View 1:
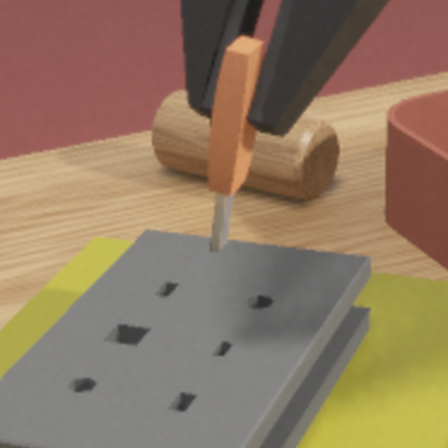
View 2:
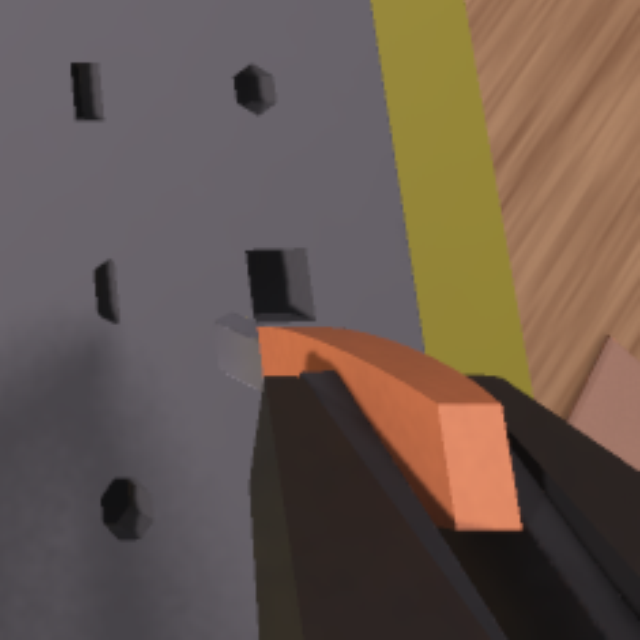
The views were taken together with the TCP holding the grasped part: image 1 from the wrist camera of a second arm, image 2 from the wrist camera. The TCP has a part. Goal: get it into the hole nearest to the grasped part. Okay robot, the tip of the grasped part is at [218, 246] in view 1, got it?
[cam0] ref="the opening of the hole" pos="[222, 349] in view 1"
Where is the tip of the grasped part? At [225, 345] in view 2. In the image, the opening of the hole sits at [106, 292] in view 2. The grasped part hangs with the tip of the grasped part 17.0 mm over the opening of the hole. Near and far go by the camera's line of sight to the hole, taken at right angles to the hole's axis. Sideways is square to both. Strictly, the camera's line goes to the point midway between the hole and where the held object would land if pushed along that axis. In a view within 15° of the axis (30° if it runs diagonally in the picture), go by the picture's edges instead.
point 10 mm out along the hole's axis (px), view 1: [220, 291]
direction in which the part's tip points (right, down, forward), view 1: [-0.09, 0.80, 0.59]
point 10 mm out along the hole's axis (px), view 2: [169, 312]
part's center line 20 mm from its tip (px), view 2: [364, 411]
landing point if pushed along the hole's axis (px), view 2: [111, 305]
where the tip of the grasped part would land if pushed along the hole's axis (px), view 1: [223, 345]
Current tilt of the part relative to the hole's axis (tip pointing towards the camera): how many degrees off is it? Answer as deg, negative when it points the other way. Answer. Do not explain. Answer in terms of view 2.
-9.4
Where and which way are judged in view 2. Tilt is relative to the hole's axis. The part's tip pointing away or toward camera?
away
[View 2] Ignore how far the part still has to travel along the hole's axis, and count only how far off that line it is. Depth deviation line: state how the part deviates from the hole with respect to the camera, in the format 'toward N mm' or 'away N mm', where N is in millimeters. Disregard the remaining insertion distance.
away 1 mm
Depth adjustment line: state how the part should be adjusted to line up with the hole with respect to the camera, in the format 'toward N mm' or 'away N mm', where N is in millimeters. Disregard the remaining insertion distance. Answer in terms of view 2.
toward 1 mm
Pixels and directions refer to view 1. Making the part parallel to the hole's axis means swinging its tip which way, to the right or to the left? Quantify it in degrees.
8.8 deg right
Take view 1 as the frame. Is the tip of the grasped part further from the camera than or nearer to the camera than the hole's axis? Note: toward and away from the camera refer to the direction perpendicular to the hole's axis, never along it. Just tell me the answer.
further
